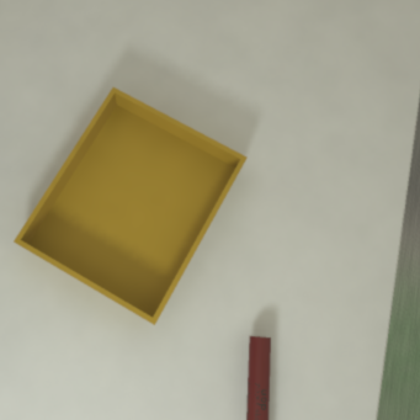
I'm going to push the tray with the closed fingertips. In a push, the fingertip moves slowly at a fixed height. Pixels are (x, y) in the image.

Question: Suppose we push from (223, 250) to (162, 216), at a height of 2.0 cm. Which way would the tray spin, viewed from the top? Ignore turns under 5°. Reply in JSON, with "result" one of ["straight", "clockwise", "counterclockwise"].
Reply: {"result": "straight"}
